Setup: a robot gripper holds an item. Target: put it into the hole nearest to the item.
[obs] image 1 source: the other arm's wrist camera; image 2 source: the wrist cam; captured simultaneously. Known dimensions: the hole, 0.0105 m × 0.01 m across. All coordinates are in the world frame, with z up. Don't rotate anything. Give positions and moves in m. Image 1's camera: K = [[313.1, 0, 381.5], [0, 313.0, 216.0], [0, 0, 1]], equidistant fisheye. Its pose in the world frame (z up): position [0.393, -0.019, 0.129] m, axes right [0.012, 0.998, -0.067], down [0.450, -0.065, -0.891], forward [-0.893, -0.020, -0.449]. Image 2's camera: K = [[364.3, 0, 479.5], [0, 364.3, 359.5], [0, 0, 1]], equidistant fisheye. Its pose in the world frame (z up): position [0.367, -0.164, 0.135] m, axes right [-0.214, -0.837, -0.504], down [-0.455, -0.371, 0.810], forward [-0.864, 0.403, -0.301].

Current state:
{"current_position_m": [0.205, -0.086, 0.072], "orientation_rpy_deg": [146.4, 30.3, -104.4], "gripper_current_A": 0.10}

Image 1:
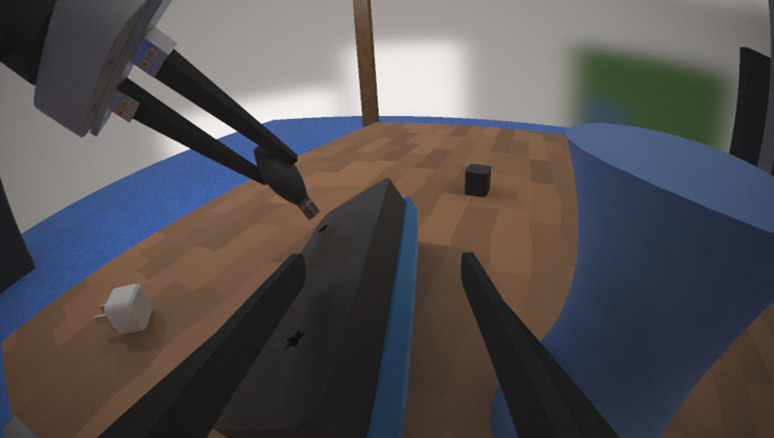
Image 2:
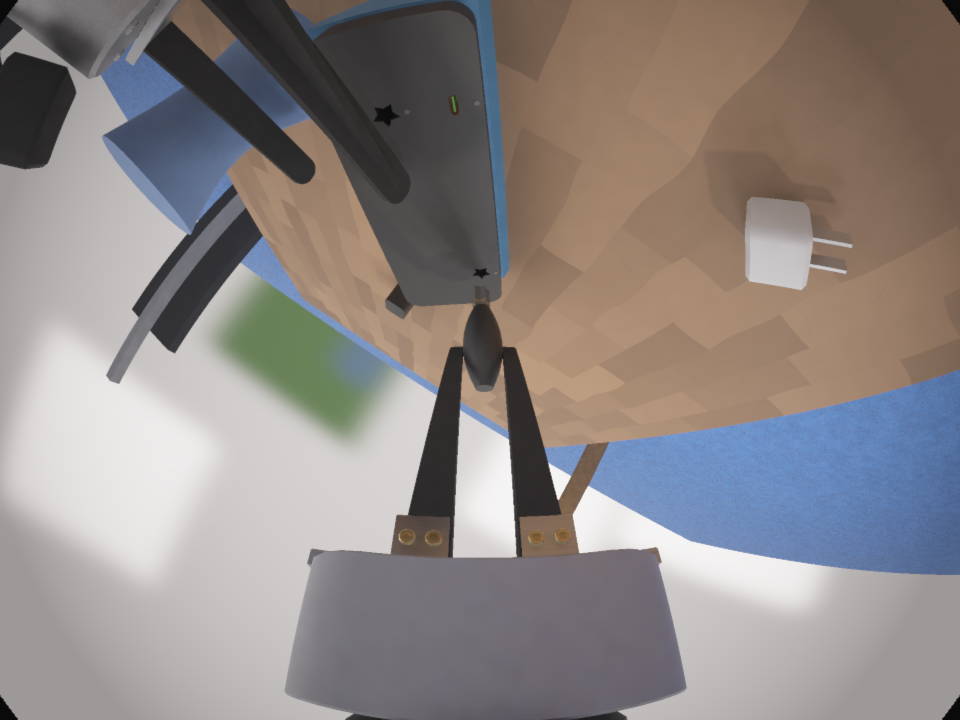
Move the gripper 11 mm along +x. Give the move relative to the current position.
[0.011, 0.000, 0.000]
